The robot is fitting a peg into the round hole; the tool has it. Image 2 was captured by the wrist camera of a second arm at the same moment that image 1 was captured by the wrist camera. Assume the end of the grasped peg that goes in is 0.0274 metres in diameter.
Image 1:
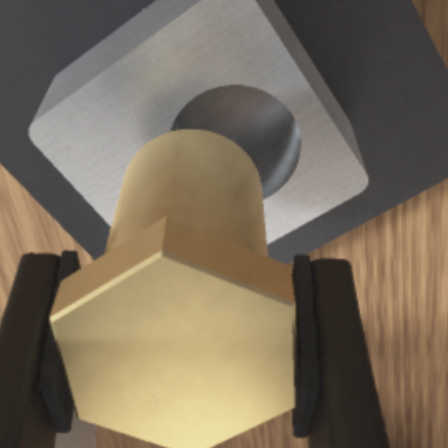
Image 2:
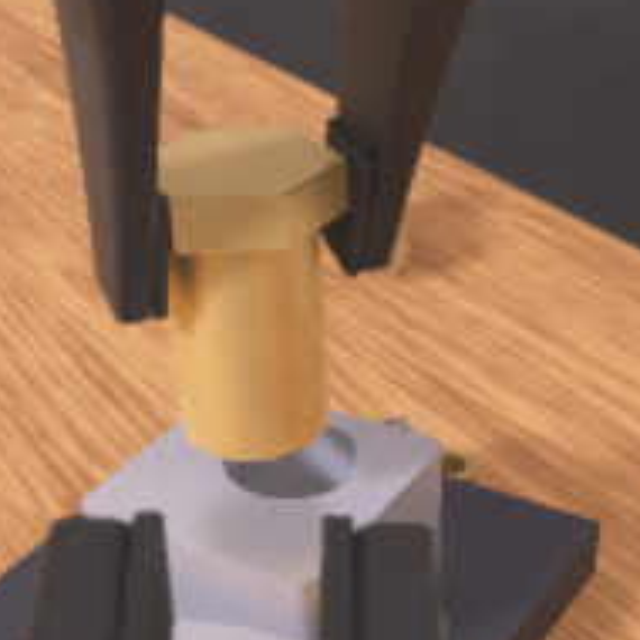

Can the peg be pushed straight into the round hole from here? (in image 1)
No. Swing the peg's tail end 2° farther from the camera, pivoting on its tip. Shift the peg 8.3 mm right and 3.7 mm closer to the camera. Then slide it straight in.
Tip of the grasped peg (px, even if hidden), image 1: (192, 191)
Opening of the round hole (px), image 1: (234, 148)
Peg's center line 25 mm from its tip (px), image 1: (187, 260)
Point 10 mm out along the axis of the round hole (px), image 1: (234, 172)
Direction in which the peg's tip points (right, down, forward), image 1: [0.01, -0.57, 0.82]
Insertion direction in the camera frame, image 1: [0.01, -0.60, 0.80]
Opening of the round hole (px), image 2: (292, 458)
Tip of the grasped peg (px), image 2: (256, 427)
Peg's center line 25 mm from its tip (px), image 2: (246, 306)
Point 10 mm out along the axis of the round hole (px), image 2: (290, 415)
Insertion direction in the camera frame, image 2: [0.04, 0.79, 0.61]
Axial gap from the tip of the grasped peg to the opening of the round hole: 11.6 mm
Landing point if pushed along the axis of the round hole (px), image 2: (260, 478)
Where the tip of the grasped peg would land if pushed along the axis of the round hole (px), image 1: (194, 163)
